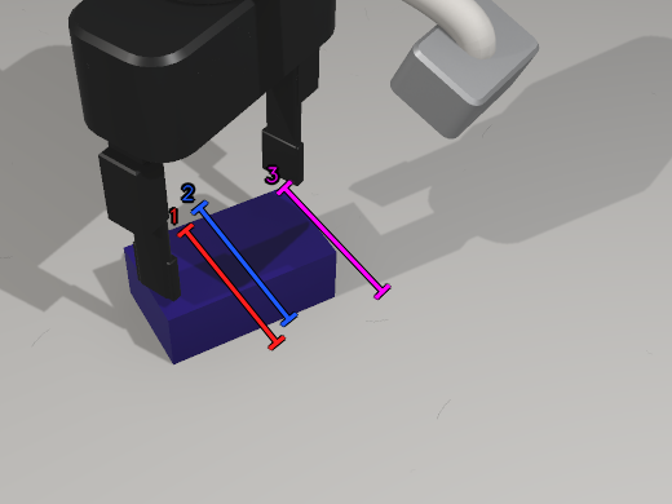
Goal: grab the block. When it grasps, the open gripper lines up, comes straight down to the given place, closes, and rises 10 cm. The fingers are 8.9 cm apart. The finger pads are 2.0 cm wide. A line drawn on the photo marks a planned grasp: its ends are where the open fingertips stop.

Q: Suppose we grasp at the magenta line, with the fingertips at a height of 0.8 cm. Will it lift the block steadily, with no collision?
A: No.
